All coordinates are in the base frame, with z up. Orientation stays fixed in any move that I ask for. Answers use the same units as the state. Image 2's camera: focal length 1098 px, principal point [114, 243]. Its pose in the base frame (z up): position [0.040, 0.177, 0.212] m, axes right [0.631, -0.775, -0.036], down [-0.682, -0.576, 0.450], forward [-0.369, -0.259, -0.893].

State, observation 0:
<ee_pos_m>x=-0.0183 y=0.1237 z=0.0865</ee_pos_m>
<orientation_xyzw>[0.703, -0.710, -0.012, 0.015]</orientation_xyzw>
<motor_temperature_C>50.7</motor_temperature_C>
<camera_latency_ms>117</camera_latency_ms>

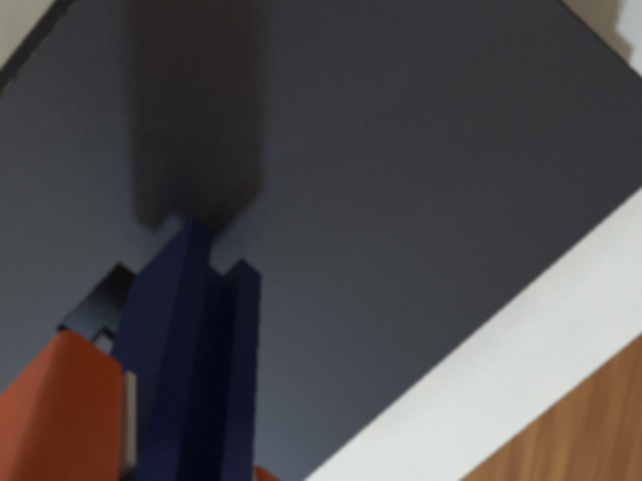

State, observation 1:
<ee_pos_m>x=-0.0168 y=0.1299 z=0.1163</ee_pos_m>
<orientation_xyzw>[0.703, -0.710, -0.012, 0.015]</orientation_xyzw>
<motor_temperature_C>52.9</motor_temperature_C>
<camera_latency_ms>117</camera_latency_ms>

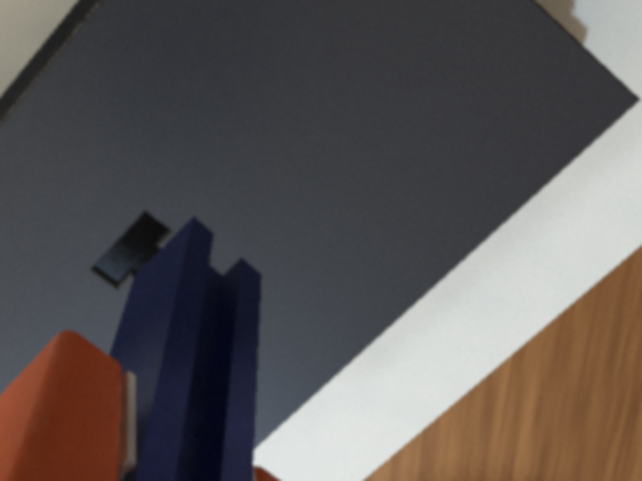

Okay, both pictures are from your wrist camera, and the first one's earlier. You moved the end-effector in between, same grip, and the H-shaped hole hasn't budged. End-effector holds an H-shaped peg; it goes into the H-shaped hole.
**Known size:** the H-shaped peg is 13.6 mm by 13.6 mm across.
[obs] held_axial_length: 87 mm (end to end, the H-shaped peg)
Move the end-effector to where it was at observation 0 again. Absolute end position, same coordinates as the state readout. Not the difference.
x=-0.0183 y=0.1237 z=0.0865

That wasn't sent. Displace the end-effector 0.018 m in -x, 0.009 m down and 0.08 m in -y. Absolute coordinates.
x=-0.0348 y=0.0499 z=0.1073
